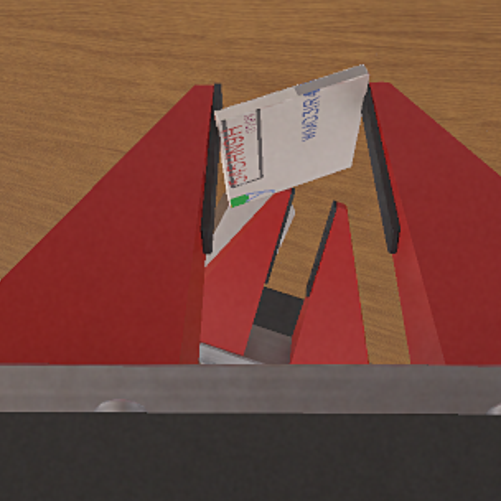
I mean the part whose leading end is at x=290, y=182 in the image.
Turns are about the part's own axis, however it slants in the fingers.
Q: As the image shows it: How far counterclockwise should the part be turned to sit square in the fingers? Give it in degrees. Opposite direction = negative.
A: -20
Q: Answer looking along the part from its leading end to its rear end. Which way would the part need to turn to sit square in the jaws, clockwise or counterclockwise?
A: Counterclockwise
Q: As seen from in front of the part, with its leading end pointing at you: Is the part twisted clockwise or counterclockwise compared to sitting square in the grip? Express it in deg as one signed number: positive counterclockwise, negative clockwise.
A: -20
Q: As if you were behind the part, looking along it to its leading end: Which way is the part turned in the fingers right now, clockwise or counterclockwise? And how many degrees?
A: 20 degrees counterclockwise
